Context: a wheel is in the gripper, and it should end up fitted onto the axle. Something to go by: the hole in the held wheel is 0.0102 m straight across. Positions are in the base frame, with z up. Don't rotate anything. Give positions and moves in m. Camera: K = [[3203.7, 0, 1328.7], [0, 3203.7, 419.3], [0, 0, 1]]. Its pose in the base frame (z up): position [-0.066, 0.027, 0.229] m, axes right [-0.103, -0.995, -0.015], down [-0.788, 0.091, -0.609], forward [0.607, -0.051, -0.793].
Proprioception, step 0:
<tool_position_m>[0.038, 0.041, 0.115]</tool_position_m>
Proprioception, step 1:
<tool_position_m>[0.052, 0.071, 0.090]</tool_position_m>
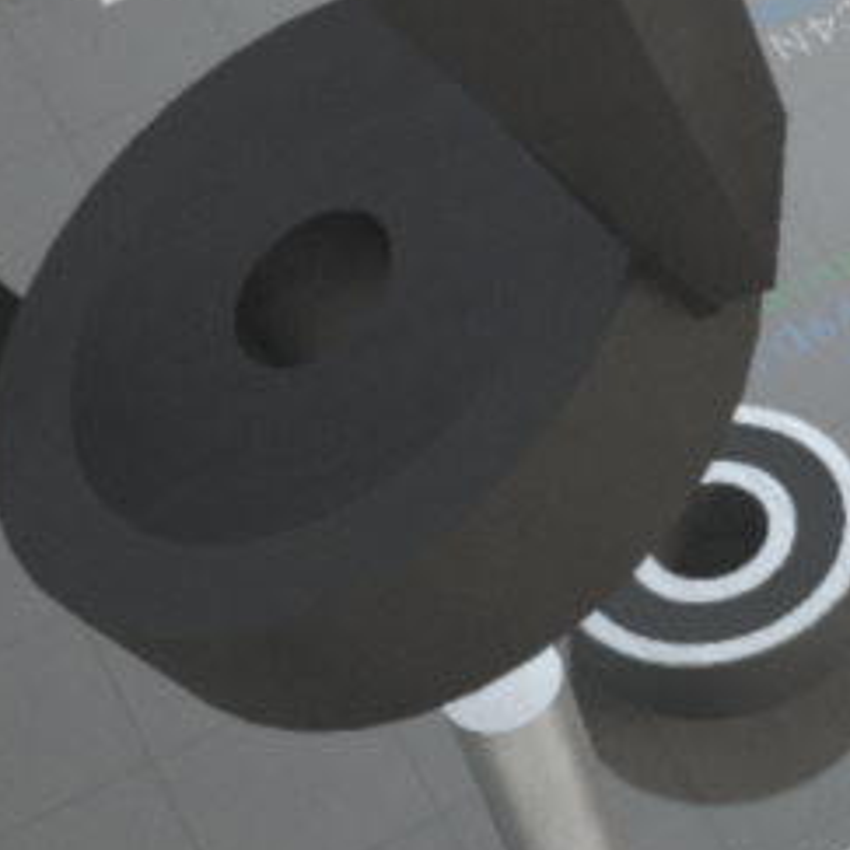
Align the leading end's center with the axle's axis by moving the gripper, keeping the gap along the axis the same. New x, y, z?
[0.055, 0.075, 0.090]
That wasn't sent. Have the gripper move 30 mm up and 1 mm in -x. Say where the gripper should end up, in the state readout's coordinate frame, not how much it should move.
[0.051, 0.071, 0.120]
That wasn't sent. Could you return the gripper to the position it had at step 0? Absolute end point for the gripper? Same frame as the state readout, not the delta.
[0.038, 0.041, 0.115]
